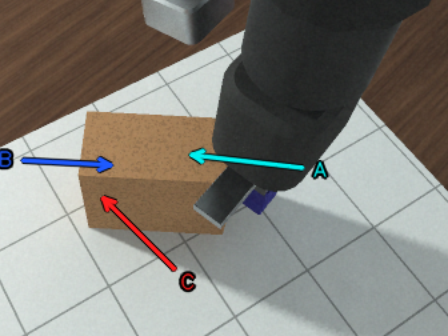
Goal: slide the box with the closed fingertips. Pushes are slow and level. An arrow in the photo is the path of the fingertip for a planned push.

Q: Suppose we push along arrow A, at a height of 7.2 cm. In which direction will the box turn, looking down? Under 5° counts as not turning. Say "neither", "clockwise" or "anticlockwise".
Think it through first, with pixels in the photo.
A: The push goes from (302, 167) to (192, 154).
In the photo, it goes mostly left.
The center of mass is at (158, 176). Projected to the push's height, it's at (159, 151).
The push's line passes through the center of mass.
Pushing left, through the center of mass, slides it with almost no turn.
Answer: neither
